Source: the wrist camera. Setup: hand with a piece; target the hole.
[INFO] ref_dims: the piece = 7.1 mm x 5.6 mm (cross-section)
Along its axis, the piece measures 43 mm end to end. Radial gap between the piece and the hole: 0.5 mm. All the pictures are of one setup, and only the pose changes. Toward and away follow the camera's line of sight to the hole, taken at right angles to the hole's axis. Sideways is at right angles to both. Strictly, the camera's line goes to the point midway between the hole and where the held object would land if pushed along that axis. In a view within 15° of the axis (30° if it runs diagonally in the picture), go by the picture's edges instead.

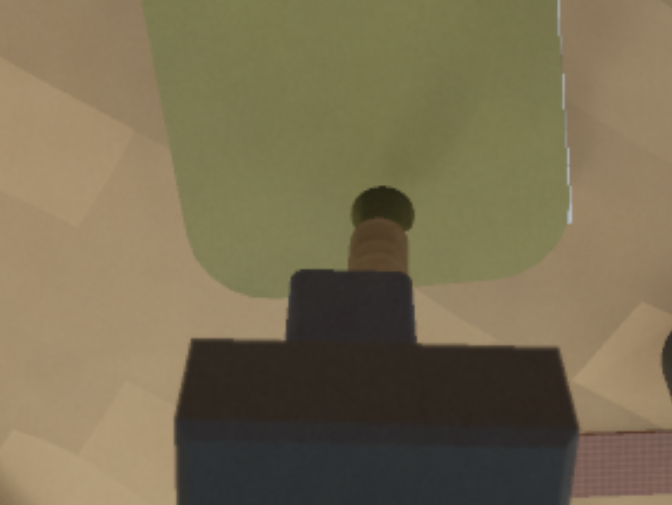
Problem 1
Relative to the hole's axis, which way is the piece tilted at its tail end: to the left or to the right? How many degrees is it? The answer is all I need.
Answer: 0°
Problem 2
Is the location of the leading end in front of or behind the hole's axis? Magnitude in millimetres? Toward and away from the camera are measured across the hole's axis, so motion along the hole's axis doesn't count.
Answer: 0.0 mm
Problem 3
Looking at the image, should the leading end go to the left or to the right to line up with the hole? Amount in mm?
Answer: Right, 0.2 mm
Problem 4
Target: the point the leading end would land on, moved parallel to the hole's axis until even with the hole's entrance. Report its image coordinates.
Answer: (380, 215)
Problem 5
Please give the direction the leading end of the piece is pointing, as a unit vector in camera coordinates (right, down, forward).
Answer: [0.02, -0.37, 0.93]

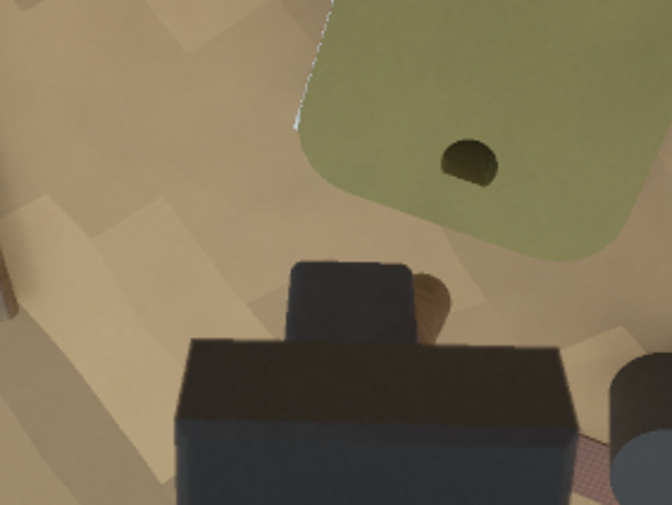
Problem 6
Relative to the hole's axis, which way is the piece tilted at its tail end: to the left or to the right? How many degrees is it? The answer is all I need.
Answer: Left, 6°
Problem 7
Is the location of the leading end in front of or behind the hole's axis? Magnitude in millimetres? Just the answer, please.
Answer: Behind, 4.7 mm
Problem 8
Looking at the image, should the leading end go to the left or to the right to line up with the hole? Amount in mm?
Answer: Right, 2.0 mm
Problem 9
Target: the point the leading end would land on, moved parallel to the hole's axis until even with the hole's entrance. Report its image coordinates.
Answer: (449, 190)
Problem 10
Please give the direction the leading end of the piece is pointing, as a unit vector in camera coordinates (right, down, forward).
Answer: [0.21, -0.17, 0.96]

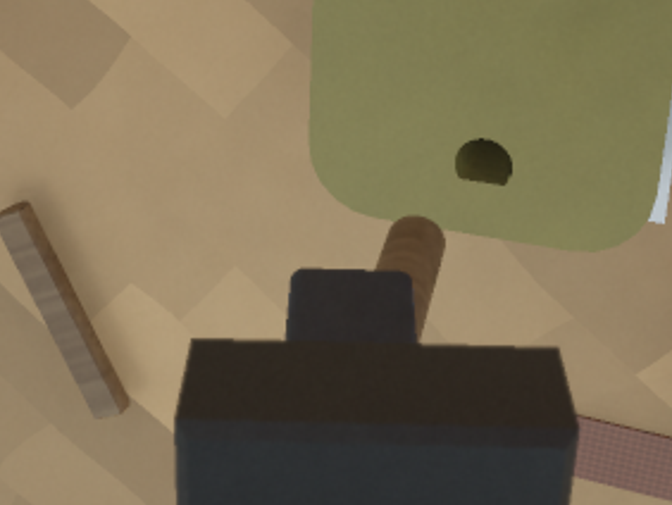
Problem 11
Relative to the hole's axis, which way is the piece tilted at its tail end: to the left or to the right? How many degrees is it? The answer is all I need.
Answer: Right, 5°
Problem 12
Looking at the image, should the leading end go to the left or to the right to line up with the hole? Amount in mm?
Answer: Right, 3.4 mm
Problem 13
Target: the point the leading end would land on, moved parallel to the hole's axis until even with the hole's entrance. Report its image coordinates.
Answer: (458, 160)
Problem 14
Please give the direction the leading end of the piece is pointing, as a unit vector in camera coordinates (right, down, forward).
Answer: [0.18, -0.38, 0.91]

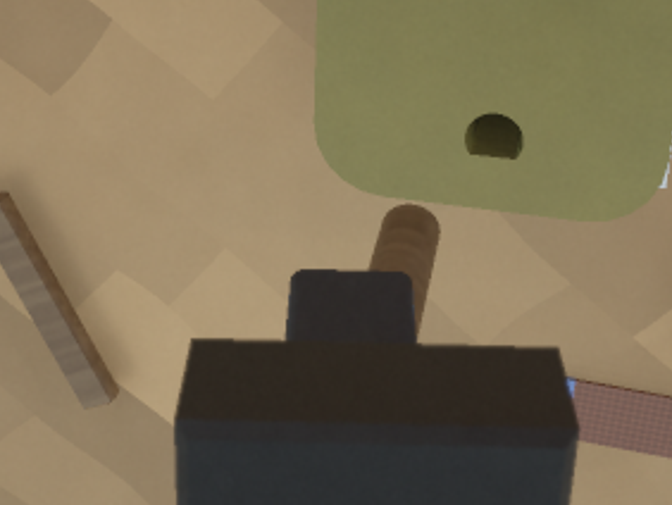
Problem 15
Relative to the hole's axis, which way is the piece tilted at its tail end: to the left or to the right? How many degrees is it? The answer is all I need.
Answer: Right, 2°
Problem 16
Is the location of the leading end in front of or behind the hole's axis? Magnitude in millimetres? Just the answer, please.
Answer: Behind, 2.4 mm
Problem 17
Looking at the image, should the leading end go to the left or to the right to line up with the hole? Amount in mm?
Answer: Right, 7.1 mm
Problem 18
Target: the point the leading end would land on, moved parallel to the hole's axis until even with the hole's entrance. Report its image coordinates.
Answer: (439, 141)
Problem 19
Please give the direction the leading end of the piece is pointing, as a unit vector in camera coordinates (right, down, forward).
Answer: [0.15, -0.43, 0.89]

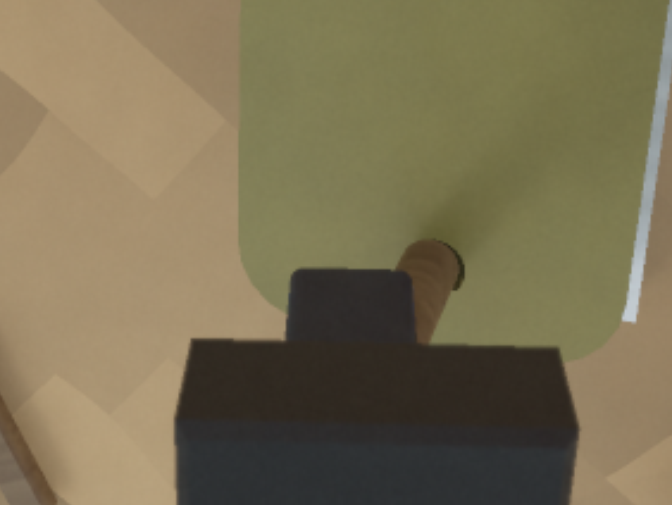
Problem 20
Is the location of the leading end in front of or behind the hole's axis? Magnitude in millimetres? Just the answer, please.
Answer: In front, 1.5 mm
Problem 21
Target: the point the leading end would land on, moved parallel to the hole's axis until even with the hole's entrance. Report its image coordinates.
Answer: (433, 257)
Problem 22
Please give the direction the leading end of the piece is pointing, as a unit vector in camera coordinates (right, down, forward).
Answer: [0.23, -0.30, 0.93]

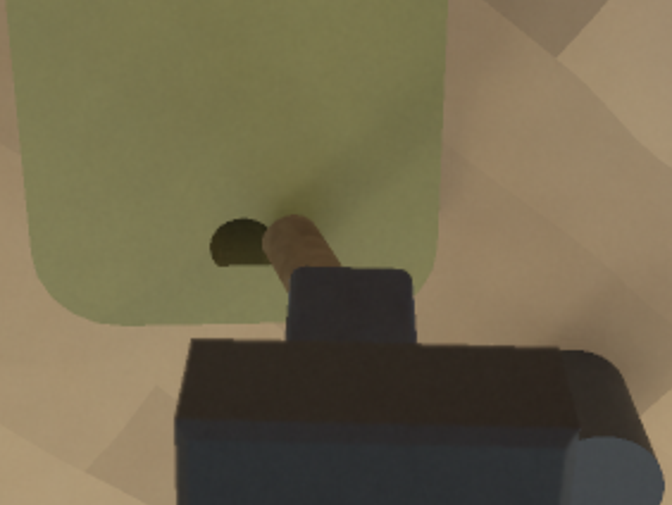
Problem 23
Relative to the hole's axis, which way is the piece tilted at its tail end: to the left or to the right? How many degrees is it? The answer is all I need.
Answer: Right, 16°
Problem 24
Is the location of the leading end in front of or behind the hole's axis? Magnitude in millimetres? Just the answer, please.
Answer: In front, 1.8 mm
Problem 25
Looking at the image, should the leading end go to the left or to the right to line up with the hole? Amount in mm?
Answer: Left, 5.5 mm
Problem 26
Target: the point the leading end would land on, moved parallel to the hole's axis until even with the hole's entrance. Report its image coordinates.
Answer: (289, 235)
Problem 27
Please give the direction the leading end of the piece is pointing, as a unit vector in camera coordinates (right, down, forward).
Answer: [-0.35, -0.36, 0.86]

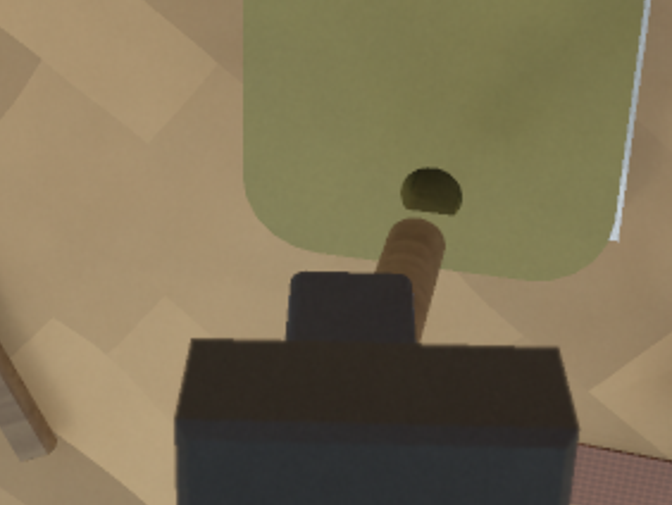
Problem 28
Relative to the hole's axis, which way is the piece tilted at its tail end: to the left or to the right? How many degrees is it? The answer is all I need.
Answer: 0°
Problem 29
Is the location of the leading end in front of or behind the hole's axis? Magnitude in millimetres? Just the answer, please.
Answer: 0.0 mm
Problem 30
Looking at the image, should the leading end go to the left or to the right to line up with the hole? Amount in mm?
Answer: 0.0 mm
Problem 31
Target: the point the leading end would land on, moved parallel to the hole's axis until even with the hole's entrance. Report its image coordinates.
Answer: (431, 195)
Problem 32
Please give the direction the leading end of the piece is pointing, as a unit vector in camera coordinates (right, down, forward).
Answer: [0.18, -0.38, 0.91]
